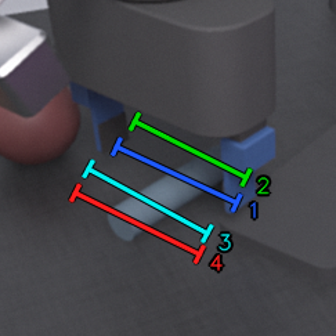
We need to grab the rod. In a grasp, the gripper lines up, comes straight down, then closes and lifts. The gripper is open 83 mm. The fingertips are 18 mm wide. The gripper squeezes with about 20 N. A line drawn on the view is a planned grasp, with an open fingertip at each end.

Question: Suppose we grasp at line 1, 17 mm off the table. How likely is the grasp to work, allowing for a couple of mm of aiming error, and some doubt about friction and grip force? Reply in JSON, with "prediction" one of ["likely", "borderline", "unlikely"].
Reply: {"prediction": "unlikely"}
